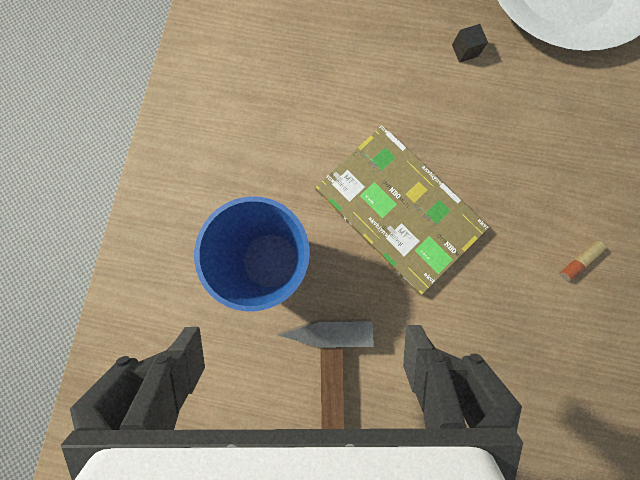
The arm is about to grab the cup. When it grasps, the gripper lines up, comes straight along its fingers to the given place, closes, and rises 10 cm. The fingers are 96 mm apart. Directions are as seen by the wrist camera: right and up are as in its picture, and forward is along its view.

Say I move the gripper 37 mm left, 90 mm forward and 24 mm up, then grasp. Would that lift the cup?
Yes.
